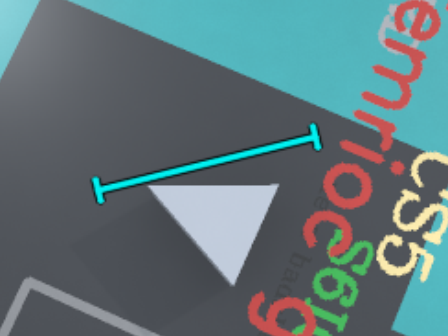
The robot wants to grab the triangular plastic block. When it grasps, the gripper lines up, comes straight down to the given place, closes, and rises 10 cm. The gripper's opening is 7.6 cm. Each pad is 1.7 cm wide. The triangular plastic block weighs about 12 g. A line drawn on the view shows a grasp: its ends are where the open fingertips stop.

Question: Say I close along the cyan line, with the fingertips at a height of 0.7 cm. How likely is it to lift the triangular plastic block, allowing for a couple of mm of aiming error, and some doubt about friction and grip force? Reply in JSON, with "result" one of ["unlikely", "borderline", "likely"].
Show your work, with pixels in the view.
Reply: Open fingertips: [98, 190] and [315, 136]
Way in: clear.
The fingers overlap it by 1.5 cm from their tips.
Width at the pads: 1.2 cm
Once gripped, the pads press on it about 25° from head-on.
Weight: about 12 g
Center of mass: [219, 222], 2.0 cm horizontally from the middle of where it's gripped
The pads can hold that.
Answer: {"result": "likely"}
